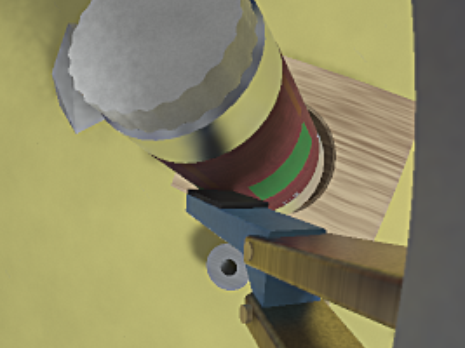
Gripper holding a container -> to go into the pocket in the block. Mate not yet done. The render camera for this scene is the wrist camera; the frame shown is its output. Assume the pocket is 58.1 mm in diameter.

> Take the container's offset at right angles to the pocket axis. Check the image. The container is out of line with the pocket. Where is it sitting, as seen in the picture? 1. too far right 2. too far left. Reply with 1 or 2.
1
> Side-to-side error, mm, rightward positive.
2.0 mm
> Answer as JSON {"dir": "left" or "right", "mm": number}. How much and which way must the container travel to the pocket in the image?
{"dir": "left", "mm": 2.0}
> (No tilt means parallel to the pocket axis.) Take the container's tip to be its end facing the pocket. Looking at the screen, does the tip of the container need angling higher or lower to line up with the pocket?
Higher
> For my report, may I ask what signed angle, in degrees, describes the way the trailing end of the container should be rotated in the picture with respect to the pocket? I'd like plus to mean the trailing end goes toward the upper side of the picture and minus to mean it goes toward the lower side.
-21°
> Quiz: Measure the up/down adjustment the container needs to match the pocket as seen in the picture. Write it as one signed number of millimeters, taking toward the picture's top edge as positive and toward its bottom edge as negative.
+2.8 mm
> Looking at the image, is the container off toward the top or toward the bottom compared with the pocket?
It's off toward the bottom of the image.
